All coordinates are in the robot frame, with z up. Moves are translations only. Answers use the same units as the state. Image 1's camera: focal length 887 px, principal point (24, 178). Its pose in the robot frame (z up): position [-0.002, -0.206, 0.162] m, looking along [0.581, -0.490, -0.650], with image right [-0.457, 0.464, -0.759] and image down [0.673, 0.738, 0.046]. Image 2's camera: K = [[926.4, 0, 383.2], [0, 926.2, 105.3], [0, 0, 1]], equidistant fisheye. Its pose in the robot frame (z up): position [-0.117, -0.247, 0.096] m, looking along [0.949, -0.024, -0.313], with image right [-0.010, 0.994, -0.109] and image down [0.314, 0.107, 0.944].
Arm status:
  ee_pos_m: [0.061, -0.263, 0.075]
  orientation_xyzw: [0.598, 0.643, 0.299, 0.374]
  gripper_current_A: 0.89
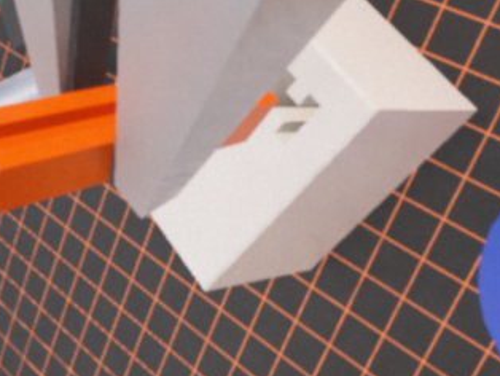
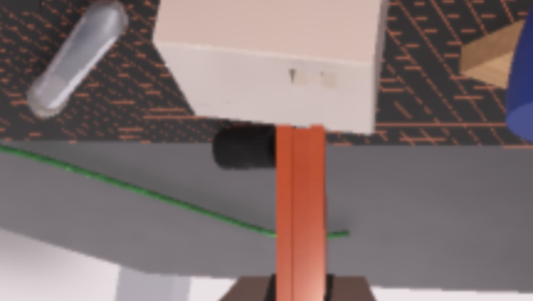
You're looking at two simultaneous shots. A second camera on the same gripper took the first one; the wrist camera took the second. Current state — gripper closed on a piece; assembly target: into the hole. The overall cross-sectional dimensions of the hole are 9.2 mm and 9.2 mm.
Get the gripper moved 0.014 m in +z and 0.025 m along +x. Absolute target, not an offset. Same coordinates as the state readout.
[0.086, -0.263, 0.089]
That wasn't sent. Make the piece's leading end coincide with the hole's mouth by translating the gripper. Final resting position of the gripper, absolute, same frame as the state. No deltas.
[0.061, -0.262, 0.064]
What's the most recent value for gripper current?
0.89 A
